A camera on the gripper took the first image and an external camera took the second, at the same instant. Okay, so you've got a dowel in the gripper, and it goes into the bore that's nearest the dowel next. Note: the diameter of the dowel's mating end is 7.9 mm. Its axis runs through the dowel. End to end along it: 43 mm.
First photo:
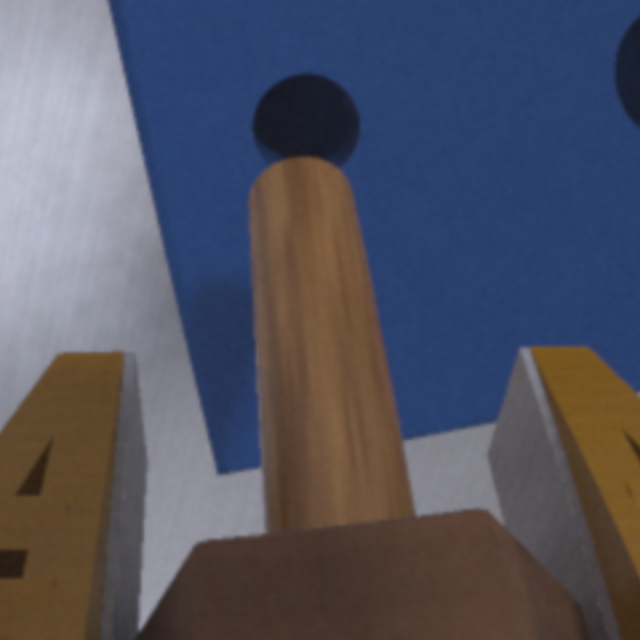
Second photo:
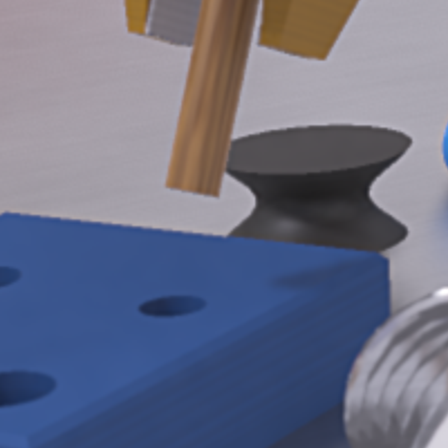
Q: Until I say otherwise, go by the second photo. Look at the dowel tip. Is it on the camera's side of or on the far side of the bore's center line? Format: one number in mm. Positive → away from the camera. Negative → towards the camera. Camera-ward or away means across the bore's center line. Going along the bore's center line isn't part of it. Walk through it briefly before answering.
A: Tip at (191,192), bore at (172,306)
Gap along the axis ≈ 16.0 mm
Pushed straight in, it lands at (199,301)
Its miss has a component of 2.1 px away from the camera
Scale that way ≈ 2.08 px/mm
Offset = 2.1 / 2.08 = 1.0 mm
=> +1.0
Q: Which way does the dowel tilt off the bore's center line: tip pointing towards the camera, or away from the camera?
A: towards
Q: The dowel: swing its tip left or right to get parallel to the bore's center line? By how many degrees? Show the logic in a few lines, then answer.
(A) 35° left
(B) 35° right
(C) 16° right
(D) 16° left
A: Tip at (191,192)
20 mm back along its center line: (221,48)
If it were straight, that would be at (181,48)
The difference has a component of 40.5 px right
At about 7.31 px/mm, that's 40.5 / 7.31 = 5.5 mm
Its back end leans asin(5.5 / 20) = 16° that way, so its tip points left
=> C
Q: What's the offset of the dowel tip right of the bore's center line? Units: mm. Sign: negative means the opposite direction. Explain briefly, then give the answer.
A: Tip at (191,192), bore at (172,306)
Gap along the axis ≈ 16.0 mm
Pushed straight in, it lands at (199,301)
Its miss has a component of 27.3 px right
Scale that way ≈ 6.99 px/mm
Offset = 27.3 / 6.99 = 3.9 mm
=> +3.9
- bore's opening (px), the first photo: (306,127)
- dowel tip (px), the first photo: (300,202)
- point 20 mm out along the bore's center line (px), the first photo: (333,164)
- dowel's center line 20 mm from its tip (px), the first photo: (325,397)
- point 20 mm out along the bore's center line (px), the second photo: (161,168)
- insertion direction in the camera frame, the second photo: [0.10, 0.91, 0.40]
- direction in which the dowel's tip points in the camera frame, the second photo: [-0.19, 0.97, 0.17]
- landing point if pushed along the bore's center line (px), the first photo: (285,165)
